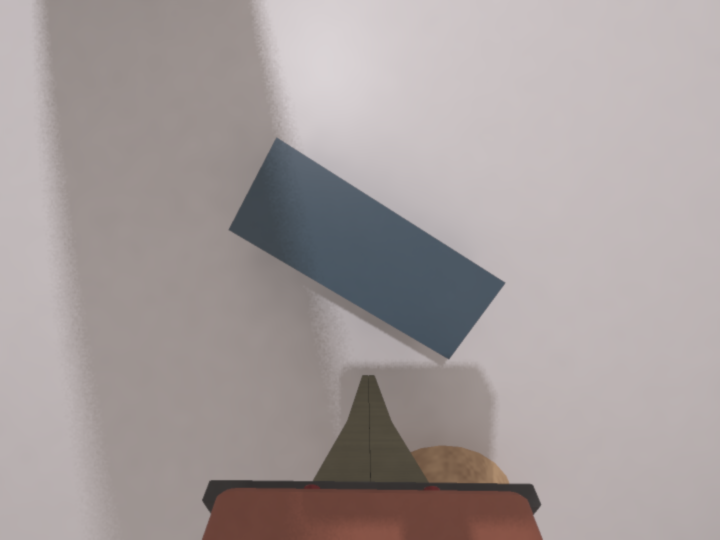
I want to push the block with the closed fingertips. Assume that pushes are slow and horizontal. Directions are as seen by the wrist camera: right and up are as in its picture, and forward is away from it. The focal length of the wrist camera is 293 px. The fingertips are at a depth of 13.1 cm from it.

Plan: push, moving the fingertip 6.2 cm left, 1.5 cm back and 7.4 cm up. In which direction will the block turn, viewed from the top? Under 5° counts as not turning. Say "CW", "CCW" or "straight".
straight

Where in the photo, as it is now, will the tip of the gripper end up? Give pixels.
[213, 204]

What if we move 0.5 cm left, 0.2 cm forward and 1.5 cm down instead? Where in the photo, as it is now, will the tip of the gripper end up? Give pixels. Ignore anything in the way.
[357, 409]
